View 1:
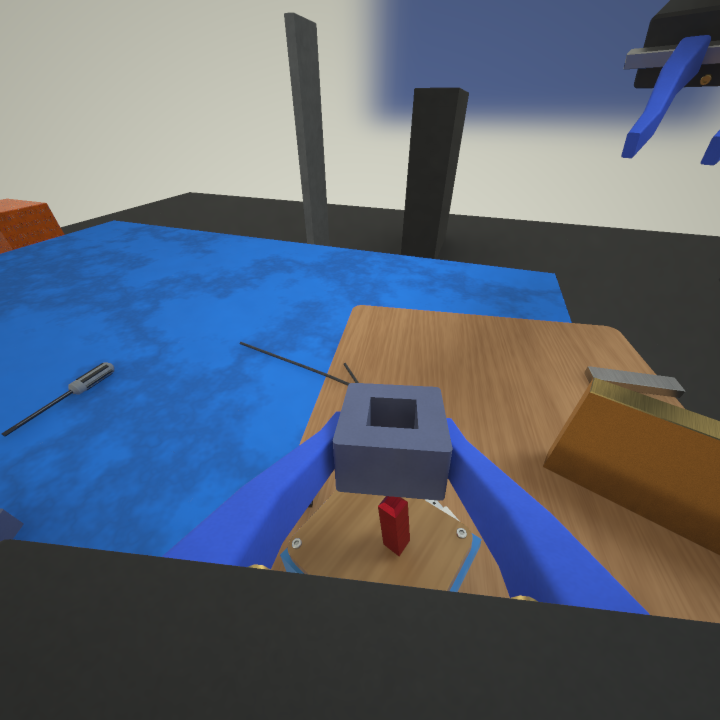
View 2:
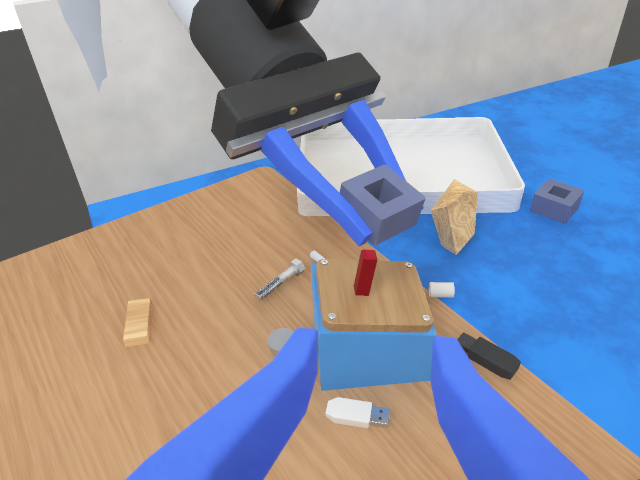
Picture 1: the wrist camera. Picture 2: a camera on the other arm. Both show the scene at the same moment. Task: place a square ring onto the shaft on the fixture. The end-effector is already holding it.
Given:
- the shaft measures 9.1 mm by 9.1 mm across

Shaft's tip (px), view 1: [392, 501]
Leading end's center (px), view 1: [390, 457]
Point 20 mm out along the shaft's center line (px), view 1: [389, 470]
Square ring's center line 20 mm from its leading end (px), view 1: [392, 413]
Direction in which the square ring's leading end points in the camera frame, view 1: [0.01, 0.89, 0.46]
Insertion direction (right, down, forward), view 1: [0.12, 0.83, 0.54]
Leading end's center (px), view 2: [376, 216]
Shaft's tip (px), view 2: [369, 252]
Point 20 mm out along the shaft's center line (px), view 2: [375, 226]
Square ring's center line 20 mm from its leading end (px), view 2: [383, 191]
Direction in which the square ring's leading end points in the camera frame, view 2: [-0.11, 0.69, 0.71]
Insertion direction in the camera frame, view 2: [-0.12, 0.79, 0.61]
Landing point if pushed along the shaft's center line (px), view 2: [368, 252]
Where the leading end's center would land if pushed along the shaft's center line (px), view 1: [395, 501]

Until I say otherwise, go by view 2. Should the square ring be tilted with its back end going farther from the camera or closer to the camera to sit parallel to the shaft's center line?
Farther

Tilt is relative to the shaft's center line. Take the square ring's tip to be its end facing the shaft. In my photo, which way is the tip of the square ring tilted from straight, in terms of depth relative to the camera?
Away from the camera

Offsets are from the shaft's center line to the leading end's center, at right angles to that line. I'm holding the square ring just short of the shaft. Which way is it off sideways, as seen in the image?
Left.

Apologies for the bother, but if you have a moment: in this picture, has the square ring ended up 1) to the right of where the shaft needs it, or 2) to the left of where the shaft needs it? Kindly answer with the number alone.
2

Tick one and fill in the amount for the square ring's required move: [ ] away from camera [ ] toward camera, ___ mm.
Away from camera, 0.7 mm

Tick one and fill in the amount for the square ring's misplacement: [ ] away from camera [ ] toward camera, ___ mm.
Toward camera, 0.7 mm

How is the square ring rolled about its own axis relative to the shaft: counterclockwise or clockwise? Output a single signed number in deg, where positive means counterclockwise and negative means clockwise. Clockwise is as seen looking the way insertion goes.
33.9

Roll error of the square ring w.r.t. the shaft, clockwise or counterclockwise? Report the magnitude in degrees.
Counterclockwise, 33.9°

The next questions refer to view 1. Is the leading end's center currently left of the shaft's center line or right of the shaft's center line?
Right

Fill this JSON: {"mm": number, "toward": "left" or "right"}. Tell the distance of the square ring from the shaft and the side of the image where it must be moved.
{"mm": 1.0, "toward": "left"}
